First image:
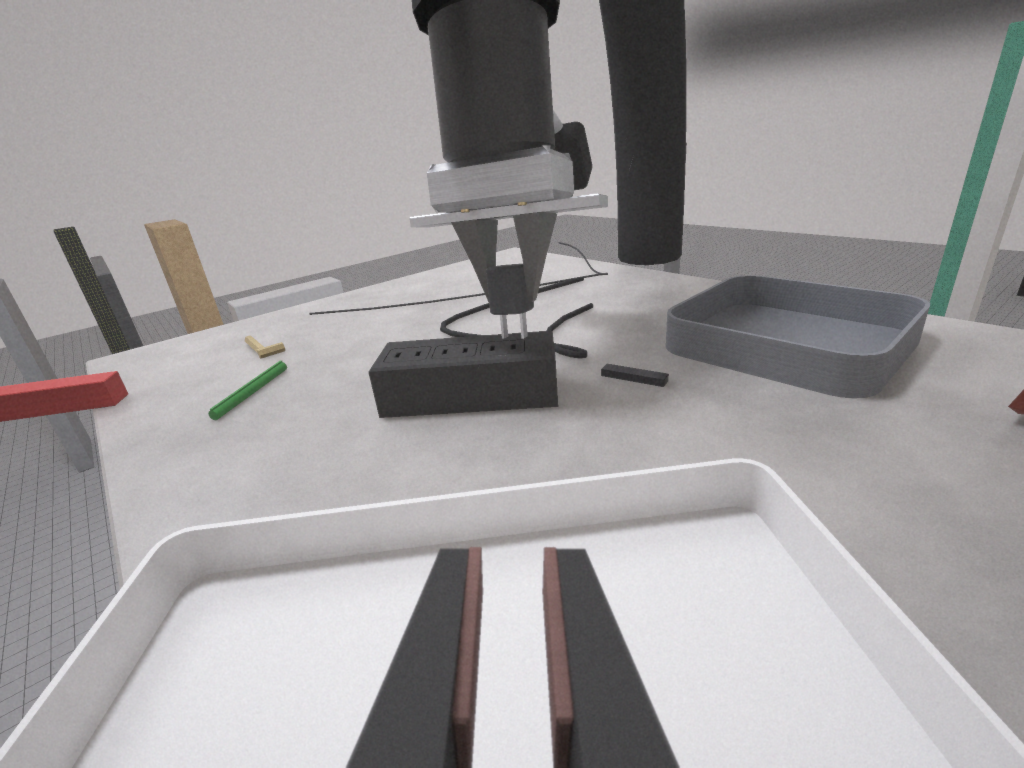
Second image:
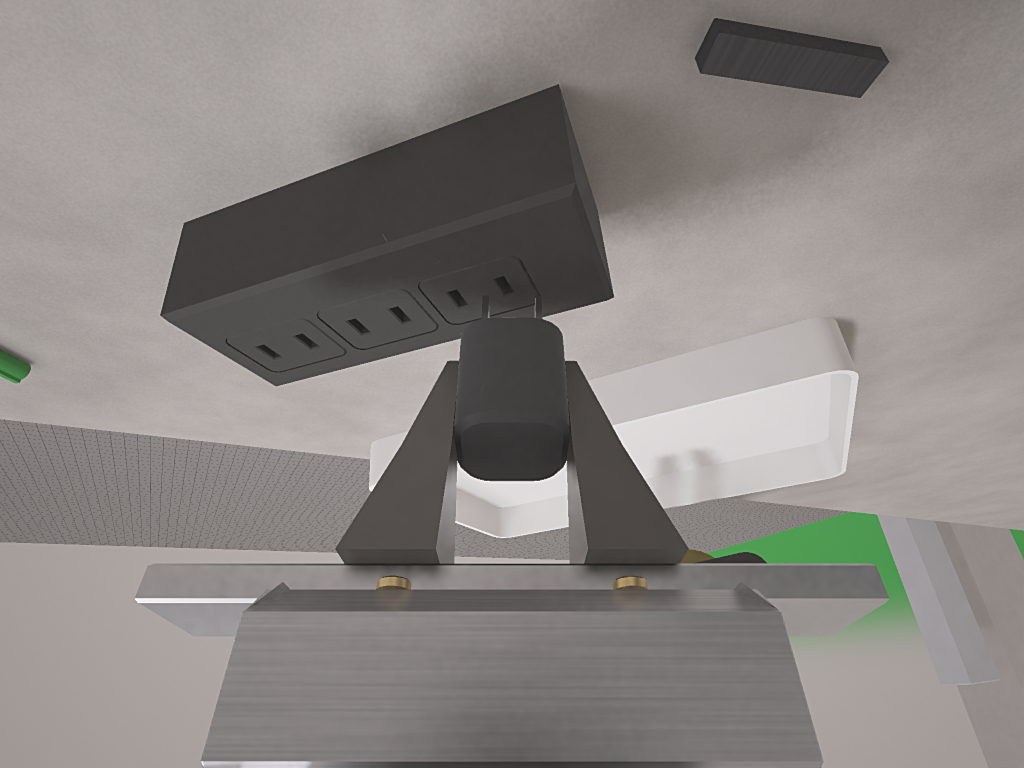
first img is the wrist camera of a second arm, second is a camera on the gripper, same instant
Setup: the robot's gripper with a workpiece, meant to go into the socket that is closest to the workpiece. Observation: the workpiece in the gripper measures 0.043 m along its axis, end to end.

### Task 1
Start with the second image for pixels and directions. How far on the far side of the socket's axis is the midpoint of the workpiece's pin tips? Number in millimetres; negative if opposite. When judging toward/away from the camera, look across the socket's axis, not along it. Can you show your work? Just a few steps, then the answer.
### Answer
The second image: leading end at x=512, y=304, socket at x=481, y=293
The first image: leading end at x=514, y=338, socket at x=502, y=347
Let g be the gap along the axis, d the offset away from the second image's camera, and s the offset to the right in the second image
s ≈ 7.5 mm
In the second image it looks 3.0 mm out along the axis: 0.8 g + 0.6 d - 0.02 s = 3.0
In the first image it looks 4.8 mm out along the axis: 0.92 g - 0.35 d - 0.15 s = 4.8
Solving: g = 5.6 mm, d = -2.2 mm
So: -2.2
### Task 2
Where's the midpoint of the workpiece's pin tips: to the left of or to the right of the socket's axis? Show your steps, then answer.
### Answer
Leading end at x=512, y=304, socket at x=481, y=293
Gap along the axis ≈ 5.6 mm
Pushed straight in, it lands at x=510, y=285
Its miss has a component of 29.8 px to the right
Scale that way ≈ 3.96 px/mm
Offset = 29.8 / 3.96 = 7.5 mm
So: right
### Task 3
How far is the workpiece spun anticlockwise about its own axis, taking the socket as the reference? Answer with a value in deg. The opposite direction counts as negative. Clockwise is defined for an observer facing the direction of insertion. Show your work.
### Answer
Across its leading end, its midline runs from x=483, y=304 to x=540, y=304
Matched to the socket, that would run from x=485, y=311 to x=539, y=296
So it's rolled about 20° clockwise
So: -20
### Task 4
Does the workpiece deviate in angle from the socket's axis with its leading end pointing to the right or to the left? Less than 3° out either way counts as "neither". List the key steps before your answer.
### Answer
Leading end at x=512, y=304
30 mm back along its center line: x=512, y=402
If it were straight, that would be at x=521, y=414
The difference has a component of 9.4 px to the left
At about 4.59 px/mm, that's 9.4 / 4.59 = 2.0 mm
Its back end leans asin(2.0 / 30) = 4° that way, so its leading end points to the right
So: right
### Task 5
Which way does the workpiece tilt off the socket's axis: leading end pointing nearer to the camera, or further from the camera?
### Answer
further
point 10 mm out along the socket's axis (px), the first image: x=501, y=332
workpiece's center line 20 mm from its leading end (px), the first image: x=511, y=304
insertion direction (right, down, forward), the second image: [-0.07, -0.88, 0.46]
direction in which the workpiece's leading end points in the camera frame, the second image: [0.00, -0.79, 0.62]
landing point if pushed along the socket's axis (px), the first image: x=515, y=346
